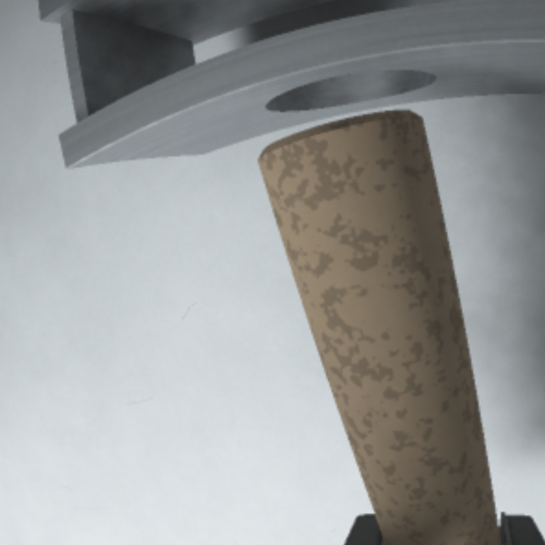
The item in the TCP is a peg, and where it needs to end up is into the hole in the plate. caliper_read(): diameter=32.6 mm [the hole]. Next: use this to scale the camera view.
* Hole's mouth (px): [350, 91]
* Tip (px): [337, 128]
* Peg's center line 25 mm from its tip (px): [370, 256]
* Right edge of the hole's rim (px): [435, 80]
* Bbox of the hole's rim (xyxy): [265, 69, 436, 111]
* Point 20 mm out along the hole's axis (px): [365, 182]
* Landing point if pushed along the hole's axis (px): [329, 81]
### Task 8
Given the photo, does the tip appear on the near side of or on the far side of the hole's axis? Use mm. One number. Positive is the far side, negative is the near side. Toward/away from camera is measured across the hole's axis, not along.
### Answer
-13.1
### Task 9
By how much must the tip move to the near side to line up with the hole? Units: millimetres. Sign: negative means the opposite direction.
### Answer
-13.1
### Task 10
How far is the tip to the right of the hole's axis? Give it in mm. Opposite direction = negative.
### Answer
-3.4
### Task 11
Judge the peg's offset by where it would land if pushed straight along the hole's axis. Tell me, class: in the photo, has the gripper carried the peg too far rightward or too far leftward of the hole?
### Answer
It has carried it too far leftward.
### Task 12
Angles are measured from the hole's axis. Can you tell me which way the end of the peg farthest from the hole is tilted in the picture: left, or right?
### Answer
Right
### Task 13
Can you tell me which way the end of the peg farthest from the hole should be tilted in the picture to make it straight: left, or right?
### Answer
Left
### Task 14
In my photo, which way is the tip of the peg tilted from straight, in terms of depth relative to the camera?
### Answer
Toward the camera
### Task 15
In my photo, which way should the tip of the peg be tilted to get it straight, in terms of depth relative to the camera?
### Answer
Away from the camera
